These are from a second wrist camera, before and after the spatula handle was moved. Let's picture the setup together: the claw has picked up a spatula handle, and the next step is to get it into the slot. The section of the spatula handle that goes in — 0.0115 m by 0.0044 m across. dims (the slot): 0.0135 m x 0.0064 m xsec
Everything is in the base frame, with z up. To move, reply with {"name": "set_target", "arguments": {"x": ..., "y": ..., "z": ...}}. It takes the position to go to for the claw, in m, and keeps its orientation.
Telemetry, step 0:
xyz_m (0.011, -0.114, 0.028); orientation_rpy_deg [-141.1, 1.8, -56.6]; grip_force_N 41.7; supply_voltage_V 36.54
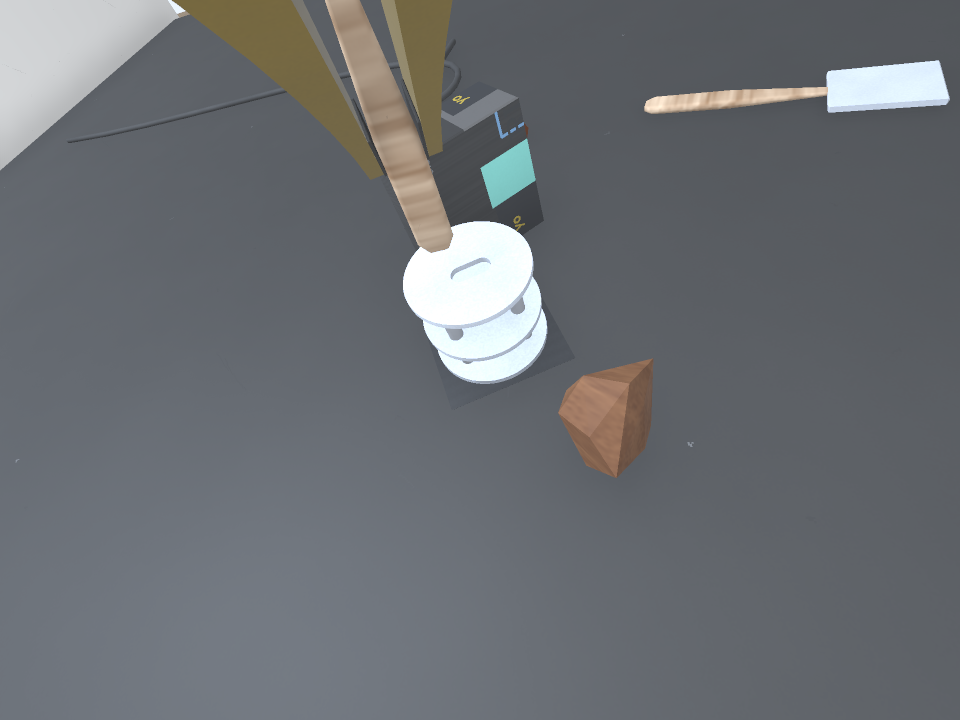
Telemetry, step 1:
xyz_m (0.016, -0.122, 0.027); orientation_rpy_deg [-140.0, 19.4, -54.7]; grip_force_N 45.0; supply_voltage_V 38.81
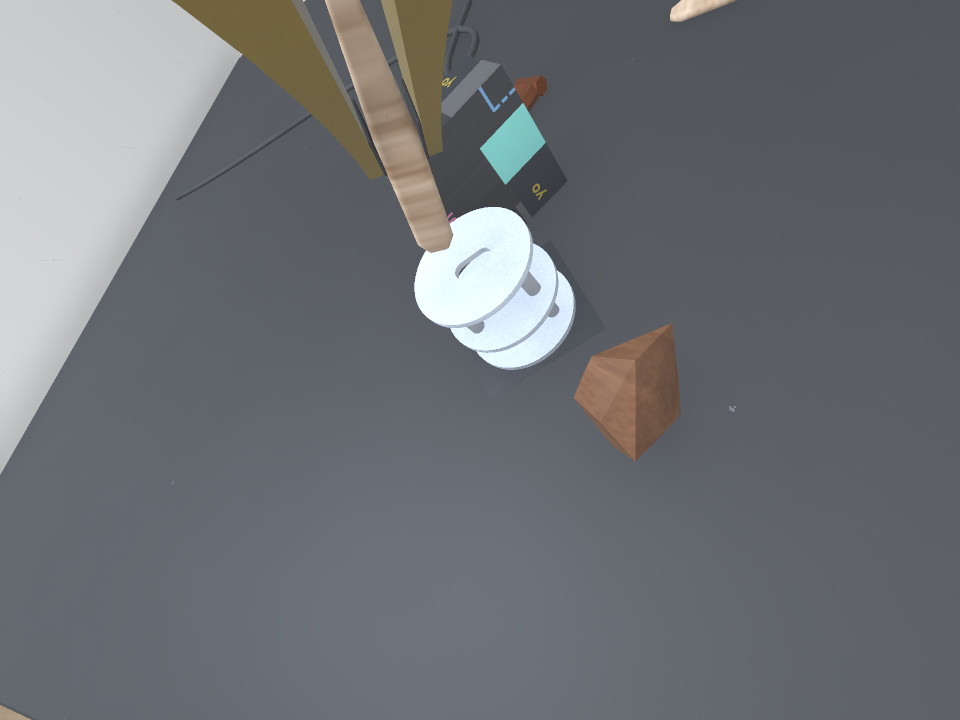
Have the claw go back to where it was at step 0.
{"name": "set_target", "arguments": {"x": 0.011, "y": -0.114, "z": 0.028}}
